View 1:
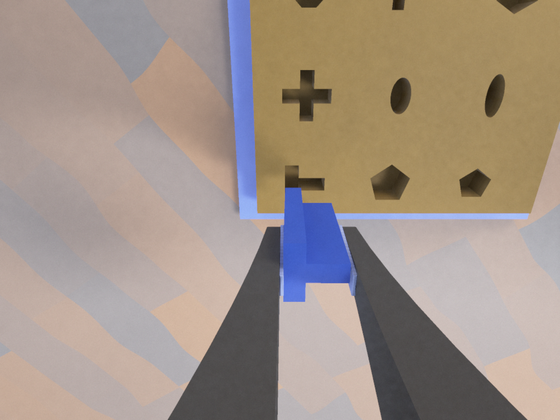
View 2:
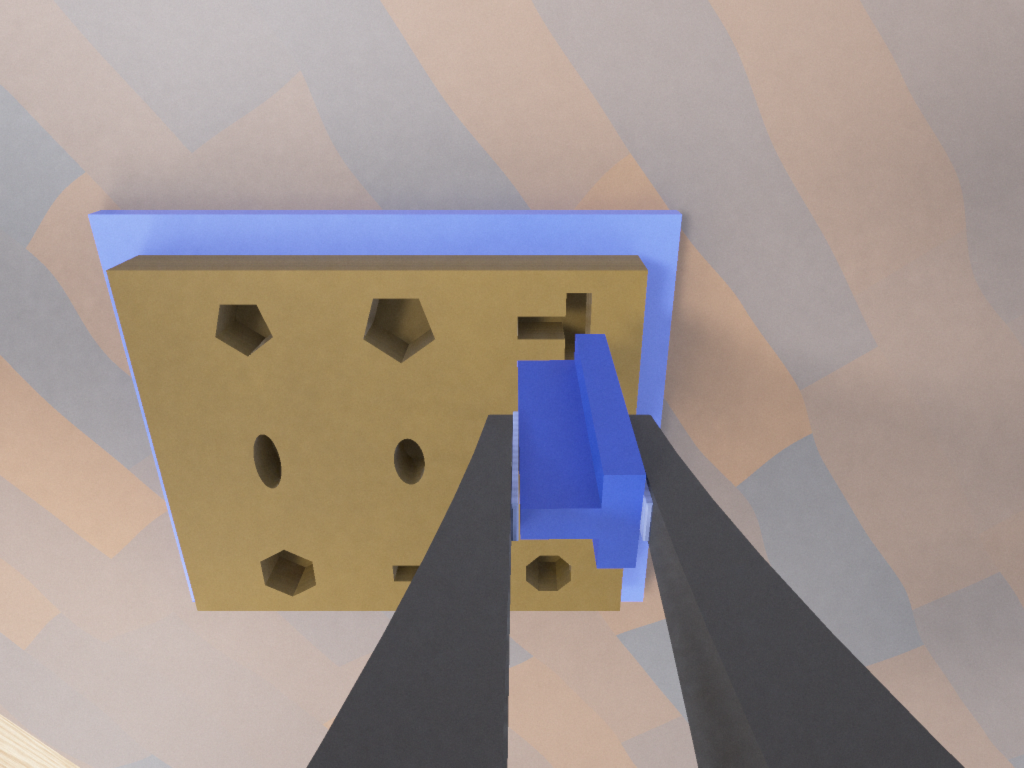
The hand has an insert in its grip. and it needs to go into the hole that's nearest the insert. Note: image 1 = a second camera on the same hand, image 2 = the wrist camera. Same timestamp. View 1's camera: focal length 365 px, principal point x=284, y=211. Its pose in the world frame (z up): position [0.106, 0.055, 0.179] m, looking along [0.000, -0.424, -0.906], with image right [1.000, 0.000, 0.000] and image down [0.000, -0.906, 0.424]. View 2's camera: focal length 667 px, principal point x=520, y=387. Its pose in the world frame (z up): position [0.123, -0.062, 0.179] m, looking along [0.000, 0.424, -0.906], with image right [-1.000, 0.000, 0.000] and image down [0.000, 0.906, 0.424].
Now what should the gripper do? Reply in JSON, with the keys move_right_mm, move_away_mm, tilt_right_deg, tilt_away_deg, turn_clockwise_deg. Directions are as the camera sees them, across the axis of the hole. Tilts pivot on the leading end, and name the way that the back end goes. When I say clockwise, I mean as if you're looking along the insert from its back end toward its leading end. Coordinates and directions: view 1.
{"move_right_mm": 0.0, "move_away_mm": -0.1, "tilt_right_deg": 0, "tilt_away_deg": 4, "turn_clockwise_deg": 0}
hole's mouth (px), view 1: x=304, y=184
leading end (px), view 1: x=308, y=209
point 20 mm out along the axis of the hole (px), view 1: x=307, y=201
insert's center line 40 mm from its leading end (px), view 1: x=314, y=258
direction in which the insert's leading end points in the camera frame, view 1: [0.01, -0.36, 0.93]
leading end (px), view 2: x=560, y=372
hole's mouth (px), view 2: x=554, y=328
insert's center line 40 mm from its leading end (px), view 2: x=575, y=489
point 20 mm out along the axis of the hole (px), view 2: x=558, y=359
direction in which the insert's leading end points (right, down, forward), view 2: [-0.01, -0.49, 0.87]
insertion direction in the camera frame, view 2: [0.00, -0.42, 0.91]
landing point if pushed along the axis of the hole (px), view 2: x=554, y=327
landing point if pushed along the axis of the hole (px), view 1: x=304, y=184
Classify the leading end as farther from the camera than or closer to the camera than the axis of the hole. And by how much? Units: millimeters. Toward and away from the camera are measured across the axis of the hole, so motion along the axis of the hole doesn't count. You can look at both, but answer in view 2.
0 mm
